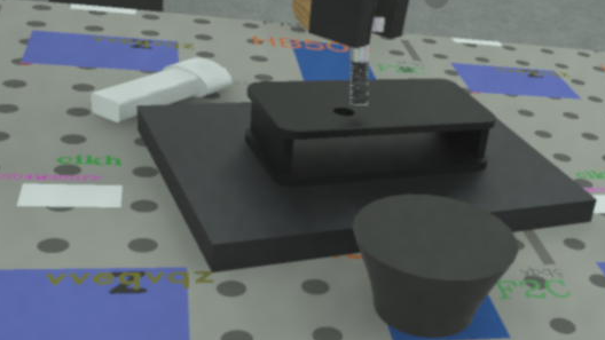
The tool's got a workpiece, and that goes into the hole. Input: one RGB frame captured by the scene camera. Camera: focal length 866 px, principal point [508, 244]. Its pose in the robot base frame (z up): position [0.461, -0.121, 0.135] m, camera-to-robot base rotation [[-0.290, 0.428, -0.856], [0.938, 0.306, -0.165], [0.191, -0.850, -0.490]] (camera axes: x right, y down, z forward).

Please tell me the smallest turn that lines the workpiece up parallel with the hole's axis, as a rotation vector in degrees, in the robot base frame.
[-11, 11, 0]
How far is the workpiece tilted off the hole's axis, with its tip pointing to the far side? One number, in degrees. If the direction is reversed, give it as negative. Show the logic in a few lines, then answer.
Tip at [359, 104]
10 mm back along its center line: [359, 71]
If it were straight, that would be at [362, 74]
The difference has a component of 2.9 px to the far side
At about 1.14 px/mm, that's 2.9 / 1.14 = 2.5 mm
Its back end leans asin(2.5 / 10) = 14° that way, so its tip points to the near side
Answer: -14
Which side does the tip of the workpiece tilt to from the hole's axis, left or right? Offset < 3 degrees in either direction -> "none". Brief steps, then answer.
Tip at [359, 104]
10 mm back along its center line: [359, 71]
If it were straight, that would be at [362, 74]
The difference has a component of 3.2 px left
At about 3.33 px/mm, that's 3.2 / 3.33 = 1.0 mm
Its back end leans asin(1.0 / 10) = 6° that way, so its tip points right
Answer: right
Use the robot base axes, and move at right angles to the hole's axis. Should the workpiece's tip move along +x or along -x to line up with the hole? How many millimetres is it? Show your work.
Move right ≈ -4.4 mm, along [-0.40, 0.92, 0.00]
Move to the far side ≈ 2.0 mm, along [-0.92, -0.40, 0.00]
x: -4.4 × -0.4 + 2.0 × -0.92 = -0.1 mm
Answer: -x, 0.1 mm
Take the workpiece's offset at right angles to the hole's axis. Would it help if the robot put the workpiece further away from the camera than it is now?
Yes
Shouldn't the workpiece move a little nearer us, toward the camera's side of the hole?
No
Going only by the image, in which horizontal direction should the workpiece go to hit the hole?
Leftward
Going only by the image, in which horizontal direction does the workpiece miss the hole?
Rightward
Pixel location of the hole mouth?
[343, 111]
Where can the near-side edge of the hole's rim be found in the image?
[343, 115]
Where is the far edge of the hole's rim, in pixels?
[344, 107]
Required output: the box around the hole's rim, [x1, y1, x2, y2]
[333, 107, 354, 116]
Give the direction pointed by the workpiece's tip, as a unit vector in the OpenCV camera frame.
[-0.06, 0.96, 0.28]
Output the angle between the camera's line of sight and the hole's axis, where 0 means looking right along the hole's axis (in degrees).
67 degrees
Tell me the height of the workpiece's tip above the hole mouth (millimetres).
3.9 mm
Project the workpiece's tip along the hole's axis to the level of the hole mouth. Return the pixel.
[357, 116]
